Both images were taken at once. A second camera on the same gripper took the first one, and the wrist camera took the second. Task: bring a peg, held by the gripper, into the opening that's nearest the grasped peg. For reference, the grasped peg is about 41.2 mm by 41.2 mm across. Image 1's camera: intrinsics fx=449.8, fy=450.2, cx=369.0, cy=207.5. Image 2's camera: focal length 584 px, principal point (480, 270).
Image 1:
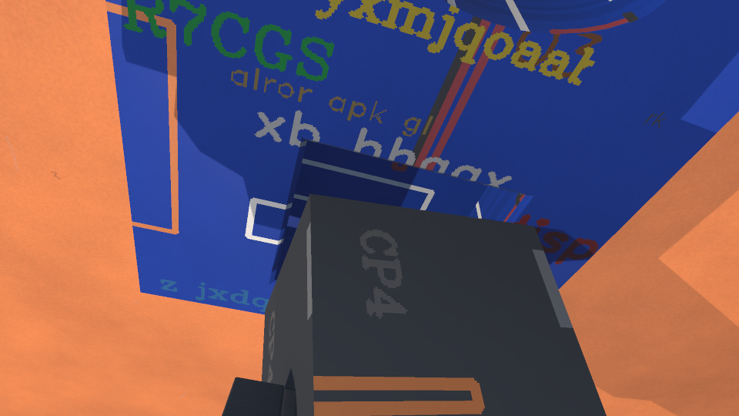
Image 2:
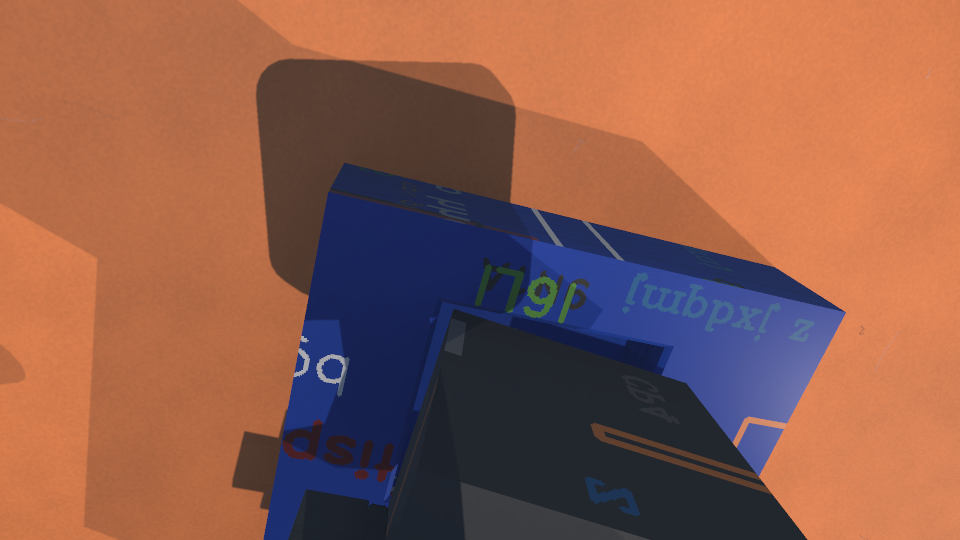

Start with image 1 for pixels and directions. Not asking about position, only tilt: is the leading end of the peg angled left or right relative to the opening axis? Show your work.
Leading end at (386, 272)
20 mm back along its center line: (400, 374)
If it were straight, that would be at (386, 367)
The difference has a component of 14.2 px right
At about 5.9 px/mm, that's 14.2 / 5.9 = 2.4 mm
Its tail end leans asin(2.4 / 20) = 7° that way, so its leading end points left
Answer: Left
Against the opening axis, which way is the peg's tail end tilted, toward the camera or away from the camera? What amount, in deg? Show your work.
If it were straight, the peg would be seen about 52° from end-on
It's seen about 62° from end-on
Its tail end leans 62 - 52 = 10° away from the camera, so its leading end points toward the camera
Answer: 10° away
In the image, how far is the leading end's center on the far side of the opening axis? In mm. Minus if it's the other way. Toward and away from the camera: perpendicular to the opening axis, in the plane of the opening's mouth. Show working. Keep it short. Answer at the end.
Image 1: leading end at (386, 272), opening at (385, 245)
Image 2: leading end at (530, 451), opening at (524, 426)
Let g be the gap along the axis, d the offset away from image 1's camera, and s the offset to the right in image 1
s ≈ 0.2 mm
In image 1 it looks 5.3 mm out along the axis: 0.76 g + 0.66 d = 5.3
In image 2 it looks 4.4 mm out along the axis: 0.62 g - 0.77 d - 0.17 s = 4.4
Solving: g = 7.0 mm, d = -0.1 mm
Answer: -0.1
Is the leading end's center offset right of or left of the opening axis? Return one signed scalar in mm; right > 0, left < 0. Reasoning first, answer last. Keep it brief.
Leading end at (386, 272), opening at (385, 245)
Gap along the axis ≈ 7.1 mm
Pushed straight in, it lands at (387, 245)
Its miss has a component of 1.1 px right
Scale that way ≈ 4.76 px/mm
Offset = 1.1 / 4.76 = 0.2 mm
Answer: 0.2
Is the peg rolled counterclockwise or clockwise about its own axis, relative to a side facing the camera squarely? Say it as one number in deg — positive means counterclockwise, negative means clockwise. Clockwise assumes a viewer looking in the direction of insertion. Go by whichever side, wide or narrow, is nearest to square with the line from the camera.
-25
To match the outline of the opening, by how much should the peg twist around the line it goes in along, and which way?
Anticlockwise, 3°.
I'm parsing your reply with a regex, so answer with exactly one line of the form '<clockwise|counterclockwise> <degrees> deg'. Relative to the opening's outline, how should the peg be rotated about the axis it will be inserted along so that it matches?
counterclockwise 3 deg
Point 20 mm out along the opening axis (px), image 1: (385, 330)
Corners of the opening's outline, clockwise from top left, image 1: (306, 143), (526, 198), (440, 314), (273, 282)
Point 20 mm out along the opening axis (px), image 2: (547, 505)
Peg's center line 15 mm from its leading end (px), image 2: (536, 504)
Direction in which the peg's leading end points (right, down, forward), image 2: [0.02, -0.23, 0.97]
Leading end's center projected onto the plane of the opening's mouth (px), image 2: (523, 426)
